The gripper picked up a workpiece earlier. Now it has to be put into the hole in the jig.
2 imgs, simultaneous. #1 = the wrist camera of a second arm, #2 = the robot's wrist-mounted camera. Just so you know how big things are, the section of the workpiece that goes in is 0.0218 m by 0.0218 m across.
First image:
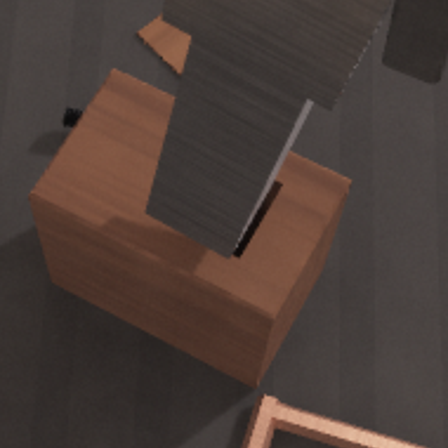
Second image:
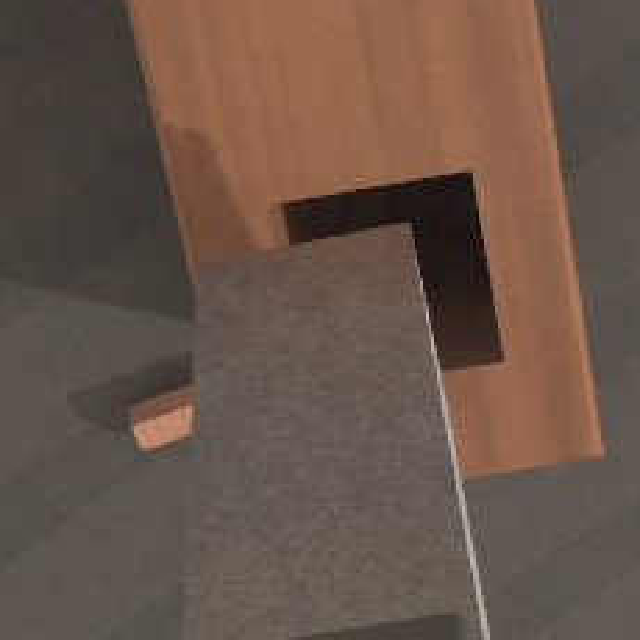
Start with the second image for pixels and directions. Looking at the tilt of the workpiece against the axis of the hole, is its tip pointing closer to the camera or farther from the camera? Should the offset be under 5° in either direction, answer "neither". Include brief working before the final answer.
Tip at (325, 335)
30 mm back along its center line: (338, 496)
If it were straight, that would be at (315, 460)
The difference has a component of 35.9 px farther from the camera
At about 10.04 px/mm, that's 35.9 / 10.04 = 3.6 mm
Its tail end leans asin(3.6 / 30) = 7° that way, so its tip points closer to the camera
Final answer: Closer

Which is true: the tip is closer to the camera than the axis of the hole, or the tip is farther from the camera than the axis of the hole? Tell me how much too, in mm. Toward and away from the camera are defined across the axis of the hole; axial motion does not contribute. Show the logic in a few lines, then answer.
The second image: tip at (325, 335), hole at (386, 285)
The first image: tip at (208, 199), hole at (220, 200)
Let g be the gap along the axis, d the offset away from the second image's camera, and s the offset to the right in the second image
s ≈ -6.3 mm
In the second image it looks 5.2 mm out along the axis: 0.35 g + 0.94 d + 0.04 s = 5.2
In the first image it looks 0.2 mm out along the axis: 0.46 g - 0.53 d + 0.71 s = 0.2
Solving: g = 11.8 mm, d = 1.4 mm
Final answer: Farther, 1.4 mm

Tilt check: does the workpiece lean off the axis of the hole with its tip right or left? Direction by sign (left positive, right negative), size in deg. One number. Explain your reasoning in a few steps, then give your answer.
Tip at (325, 335)
30 mm back along its center line: (338, 496)
If it were straight, that would be at (315, 460)
The difference has a component of 25.0 px right
At about 11.18 px/mm, that's 25.0 / 11.18 = 2.2 mm
Its tail end leans asin(2.2 / 30) = 4° that way, so its tip points left
Final answer: 4
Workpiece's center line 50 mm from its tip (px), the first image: (255, 79)
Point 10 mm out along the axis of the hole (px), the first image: (222, 180)
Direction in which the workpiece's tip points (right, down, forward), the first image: [-0.10, 0.30, 0.95]
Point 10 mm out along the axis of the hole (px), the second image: (386, 318)
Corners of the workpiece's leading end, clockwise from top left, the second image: (197, 264), (409, 221), (446, 402), (246, 442)
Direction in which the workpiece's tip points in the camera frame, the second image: [-0.09, -0.49, 0.86]
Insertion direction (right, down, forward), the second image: [-0.03, -0.39, 0.92]
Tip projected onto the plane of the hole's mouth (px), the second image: (328, 294)
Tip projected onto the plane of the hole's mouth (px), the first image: (207, 222)

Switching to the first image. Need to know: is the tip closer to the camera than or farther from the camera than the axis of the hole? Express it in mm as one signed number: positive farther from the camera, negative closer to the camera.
-5.9

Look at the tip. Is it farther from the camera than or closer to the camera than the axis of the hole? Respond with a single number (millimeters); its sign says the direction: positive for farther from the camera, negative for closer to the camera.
-5.9

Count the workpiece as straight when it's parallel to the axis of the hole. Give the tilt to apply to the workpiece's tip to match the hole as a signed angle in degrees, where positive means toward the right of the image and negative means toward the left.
+8°

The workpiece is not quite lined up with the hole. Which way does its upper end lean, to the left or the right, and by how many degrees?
To the right, 8°
